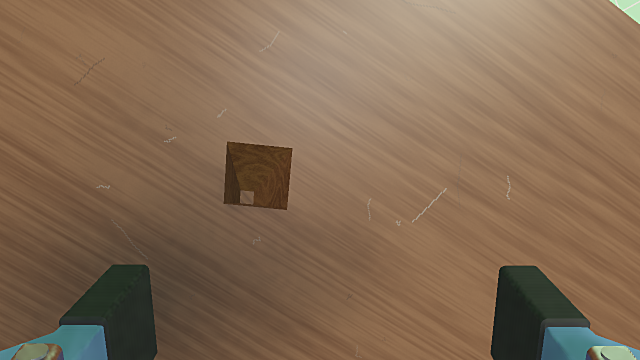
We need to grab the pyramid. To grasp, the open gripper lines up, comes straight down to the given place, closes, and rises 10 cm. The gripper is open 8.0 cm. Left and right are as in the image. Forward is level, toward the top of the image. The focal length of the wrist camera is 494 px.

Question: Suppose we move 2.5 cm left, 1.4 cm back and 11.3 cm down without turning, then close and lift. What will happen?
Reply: It's held firmly, and lifts cleanly.

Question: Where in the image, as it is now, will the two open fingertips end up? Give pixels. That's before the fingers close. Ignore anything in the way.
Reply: [183, 210] and [355, 211]
